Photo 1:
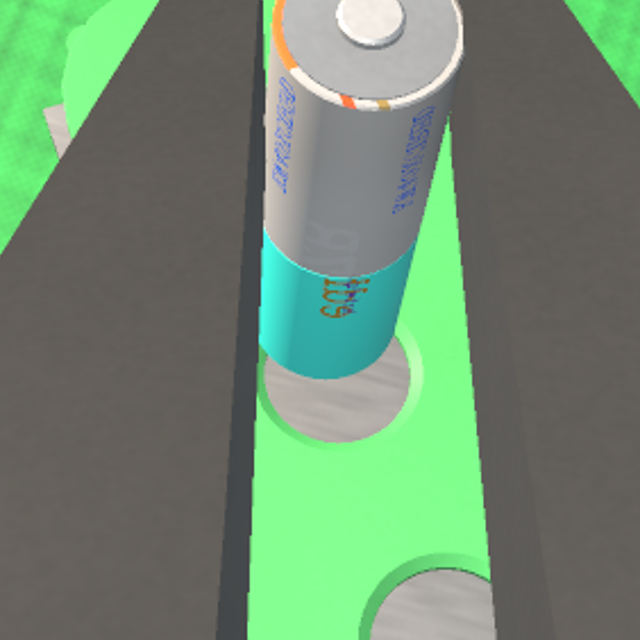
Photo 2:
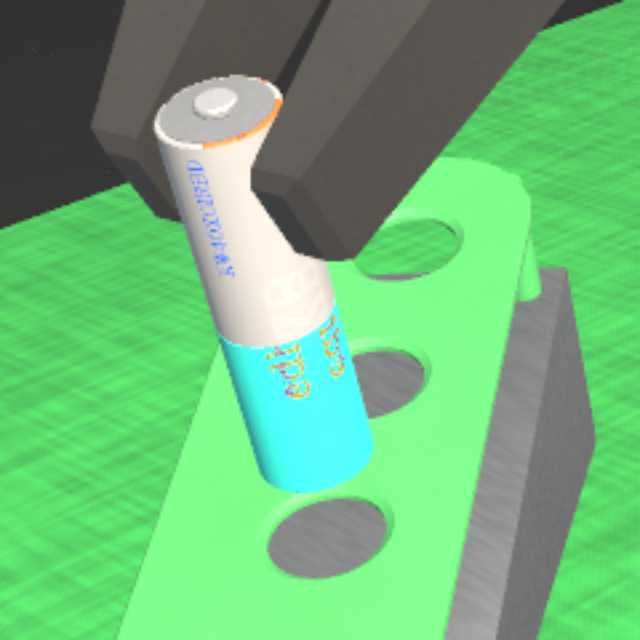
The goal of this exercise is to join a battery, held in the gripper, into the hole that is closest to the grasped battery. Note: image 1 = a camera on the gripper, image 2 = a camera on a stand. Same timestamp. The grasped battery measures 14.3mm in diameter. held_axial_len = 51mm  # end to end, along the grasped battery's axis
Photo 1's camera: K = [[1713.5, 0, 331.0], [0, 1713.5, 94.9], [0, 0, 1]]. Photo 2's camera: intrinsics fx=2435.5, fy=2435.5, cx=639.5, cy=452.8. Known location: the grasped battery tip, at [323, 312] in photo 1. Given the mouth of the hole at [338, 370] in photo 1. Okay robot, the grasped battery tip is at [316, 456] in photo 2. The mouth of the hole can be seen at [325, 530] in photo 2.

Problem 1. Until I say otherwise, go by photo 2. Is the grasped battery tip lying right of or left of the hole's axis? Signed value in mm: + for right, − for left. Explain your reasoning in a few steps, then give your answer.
Tip at [316, 456], hole at [325, 530]
Gap along the axis ≈ 13.4 mm
Pushed straight in, it lands at [338, 535]
Its miss has a component of 11.8 px right
Scale that way ≈ 8.02 px/mm
Offset = 11.8 / 8.02 = 1.5 mm
Final answer: 1.5

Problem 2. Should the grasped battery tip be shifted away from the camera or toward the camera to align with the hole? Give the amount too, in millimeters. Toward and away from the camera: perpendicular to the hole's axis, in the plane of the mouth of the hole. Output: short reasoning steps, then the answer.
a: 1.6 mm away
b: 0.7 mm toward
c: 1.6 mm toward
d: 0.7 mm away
Photo 2: tip at [316, 456], hole at [325, 530]
Photo 1: tip at [323, 312], hole at [338, 370]
Let g be the gap along the axis, d the offset away from photo 2's camera, and s the offset to the right in photo 2
s ≈ 1.5 mm
In photo 2 it looks 9.0 mm out along the axis: 0.75 g + 0.66 d = 9.0
In photo 1 it looks 5.3 mm out along the axis: 0.4 g - 0.59 d - 0.7 s = 5.3
Solving: g = 13.4 mm, d = -1.6 mm
Final answer: a

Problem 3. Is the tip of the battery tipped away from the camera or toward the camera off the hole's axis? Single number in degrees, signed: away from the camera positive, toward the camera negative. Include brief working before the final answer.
If it were straight, the battery would be seen about 50° from end-on
It's seen about 52° from end-on
Its back end leans 52 - 50 = 2° away from the camera, so its tip points toward the camera
Final answer: -2
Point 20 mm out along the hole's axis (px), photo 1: [349, 284]
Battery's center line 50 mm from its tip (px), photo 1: [370, 23]
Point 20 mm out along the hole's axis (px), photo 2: [291, 410]
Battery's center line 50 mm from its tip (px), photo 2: [216, 109]
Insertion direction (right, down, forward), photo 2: [0.12, 0.74, 0.66]
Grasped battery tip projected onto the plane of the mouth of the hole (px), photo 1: [317, 367]

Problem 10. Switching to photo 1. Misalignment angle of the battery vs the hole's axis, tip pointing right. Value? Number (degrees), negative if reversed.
-1
